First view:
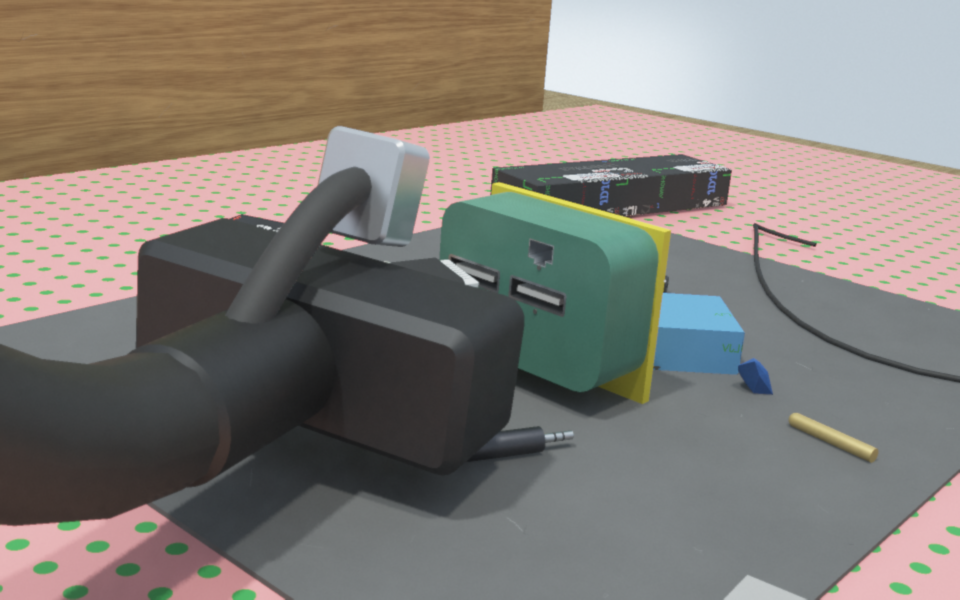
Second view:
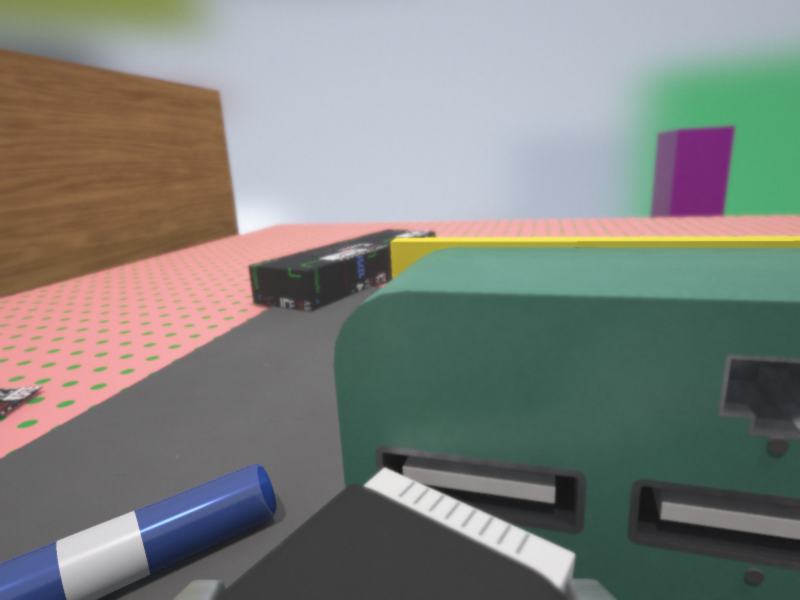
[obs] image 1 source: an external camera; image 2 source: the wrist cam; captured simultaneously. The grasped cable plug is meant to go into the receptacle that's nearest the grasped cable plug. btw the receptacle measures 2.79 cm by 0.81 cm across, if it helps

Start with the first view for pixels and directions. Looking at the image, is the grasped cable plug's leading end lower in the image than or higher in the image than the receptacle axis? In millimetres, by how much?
1 mm lower
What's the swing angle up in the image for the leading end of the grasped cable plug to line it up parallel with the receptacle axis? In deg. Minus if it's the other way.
+7
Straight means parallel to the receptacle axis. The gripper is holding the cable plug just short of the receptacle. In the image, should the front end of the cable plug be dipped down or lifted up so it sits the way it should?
up
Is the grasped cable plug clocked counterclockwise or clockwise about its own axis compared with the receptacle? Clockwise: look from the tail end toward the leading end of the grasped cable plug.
clockwise
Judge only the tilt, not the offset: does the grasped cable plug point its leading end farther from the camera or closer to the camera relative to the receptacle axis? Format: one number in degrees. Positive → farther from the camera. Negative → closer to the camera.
-17
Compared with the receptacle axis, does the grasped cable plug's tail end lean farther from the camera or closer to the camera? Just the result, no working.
farther
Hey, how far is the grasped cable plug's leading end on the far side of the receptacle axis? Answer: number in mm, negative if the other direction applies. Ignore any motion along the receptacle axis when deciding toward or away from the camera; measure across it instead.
+1
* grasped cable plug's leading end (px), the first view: [462, 279]
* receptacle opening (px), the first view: [473, 273]
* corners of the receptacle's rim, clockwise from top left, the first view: [450, 256], [498, 272], [496, 290], [449, 273]
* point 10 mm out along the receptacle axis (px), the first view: [457, 277]
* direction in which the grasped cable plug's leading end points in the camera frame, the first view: [0.88, -0.12, 0.47]
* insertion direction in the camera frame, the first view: [0.68, -0.20, 0.71]
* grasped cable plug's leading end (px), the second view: [468, 528]
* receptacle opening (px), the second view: [474, 488]
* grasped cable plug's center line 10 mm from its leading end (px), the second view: [428, 581]
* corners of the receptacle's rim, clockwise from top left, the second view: [382, 451], [578, 477], [575, 527], [385, 497]
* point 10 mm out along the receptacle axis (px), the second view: [462, 537]
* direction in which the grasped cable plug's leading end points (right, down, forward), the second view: [0.58, -0.27, 0.77]
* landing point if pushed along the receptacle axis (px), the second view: [475, 496]
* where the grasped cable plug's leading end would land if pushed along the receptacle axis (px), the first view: [473, 276]
